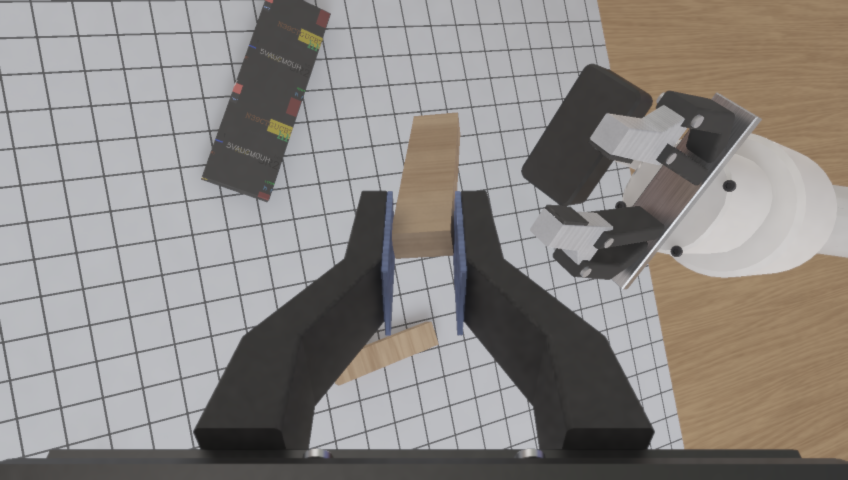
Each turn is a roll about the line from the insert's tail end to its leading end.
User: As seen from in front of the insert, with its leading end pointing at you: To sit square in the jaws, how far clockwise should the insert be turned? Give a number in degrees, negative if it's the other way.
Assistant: -8
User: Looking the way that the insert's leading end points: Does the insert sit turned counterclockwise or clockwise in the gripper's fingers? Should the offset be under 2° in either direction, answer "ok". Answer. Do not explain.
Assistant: Counterclockwise
